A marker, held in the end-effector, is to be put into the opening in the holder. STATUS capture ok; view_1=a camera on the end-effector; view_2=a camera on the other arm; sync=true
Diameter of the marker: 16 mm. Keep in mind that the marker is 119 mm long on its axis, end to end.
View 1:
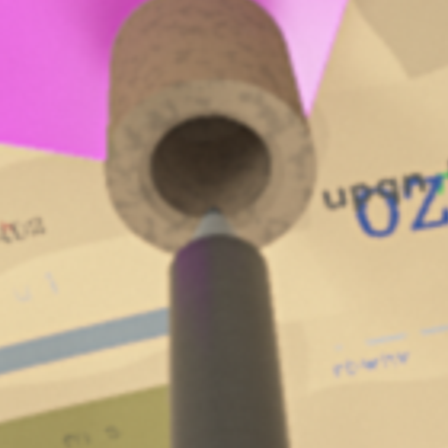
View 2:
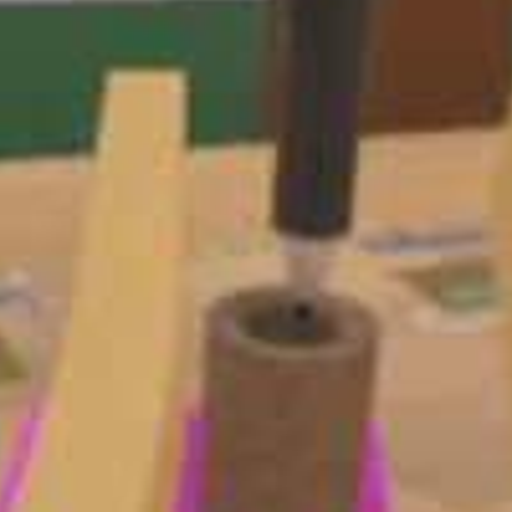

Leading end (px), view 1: (213, 210)
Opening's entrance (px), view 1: (211, 173)
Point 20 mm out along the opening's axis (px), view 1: (217, 235)
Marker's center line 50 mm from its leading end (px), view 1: (226, 394)
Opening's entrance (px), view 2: (293, 320)
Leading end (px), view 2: (303, 322)
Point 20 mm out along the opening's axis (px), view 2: (301, 228)
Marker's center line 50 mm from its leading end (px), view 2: (322, 77)
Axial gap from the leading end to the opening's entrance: 2 mm
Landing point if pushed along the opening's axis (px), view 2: (302, 333)
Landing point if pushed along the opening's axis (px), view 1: (213, 202)

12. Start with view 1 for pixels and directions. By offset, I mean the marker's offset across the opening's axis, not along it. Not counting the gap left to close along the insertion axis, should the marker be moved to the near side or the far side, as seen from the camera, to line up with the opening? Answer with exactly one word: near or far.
near

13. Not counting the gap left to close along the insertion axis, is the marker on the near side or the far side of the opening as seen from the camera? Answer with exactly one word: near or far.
far

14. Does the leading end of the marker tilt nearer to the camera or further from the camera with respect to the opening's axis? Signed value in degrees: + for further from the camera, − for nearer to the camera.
0
